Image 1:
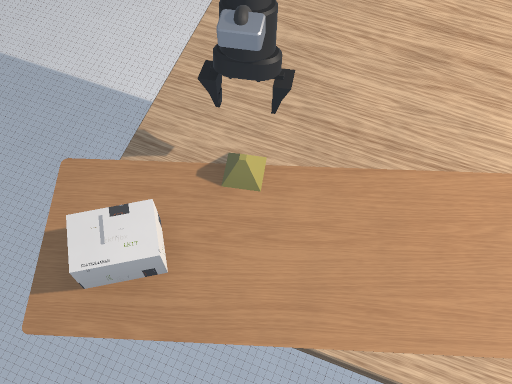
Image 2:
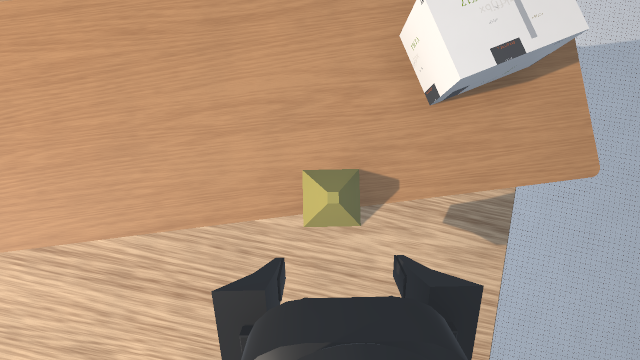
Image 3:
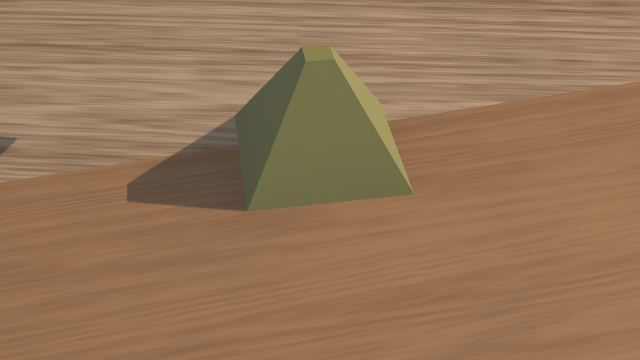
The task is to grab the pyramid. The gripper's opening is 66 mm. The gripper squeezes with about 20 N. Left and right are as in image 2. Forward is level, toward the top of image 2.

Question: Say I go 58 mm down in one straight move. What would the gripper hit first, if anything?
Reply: Nothing
